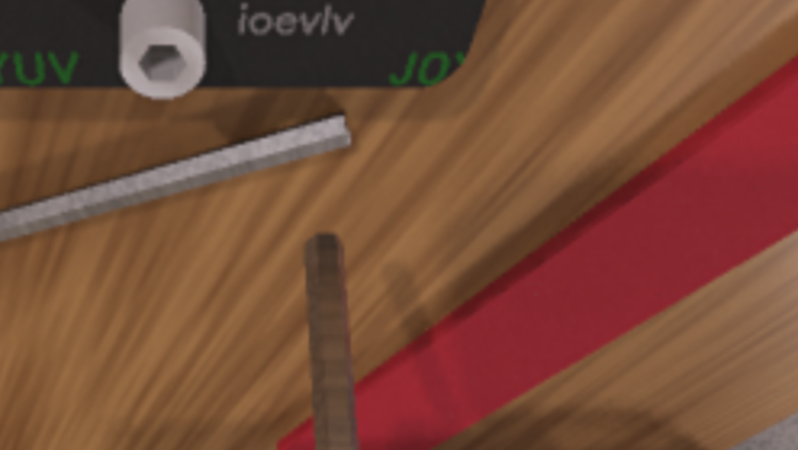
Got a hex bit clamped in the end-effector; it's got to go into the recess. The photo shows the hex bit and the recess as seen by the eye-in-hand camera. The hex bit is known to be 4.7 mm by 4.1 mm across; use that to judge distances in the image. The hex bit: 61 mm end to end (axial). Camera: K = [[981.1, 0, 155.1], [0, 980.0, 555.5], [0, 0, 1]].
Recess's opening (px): [162, 64]
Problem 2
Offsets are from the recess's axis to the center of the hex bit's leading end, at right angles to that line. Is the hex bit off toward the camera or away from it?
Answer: away
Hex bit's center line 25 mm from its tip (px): [335, 427]
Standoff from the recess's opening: 11 mm
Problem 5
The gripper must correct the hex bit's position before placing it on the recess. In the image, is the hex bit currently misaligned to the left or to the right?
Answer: To the right
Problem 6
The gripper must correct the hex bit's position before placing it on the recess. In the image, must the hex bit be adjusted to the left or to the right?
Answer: To the left
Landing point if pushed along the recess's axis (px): [317, 173]
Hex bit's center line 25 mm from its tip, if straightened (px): [338, 427]
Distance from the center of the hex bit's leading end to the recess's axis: 25 mm
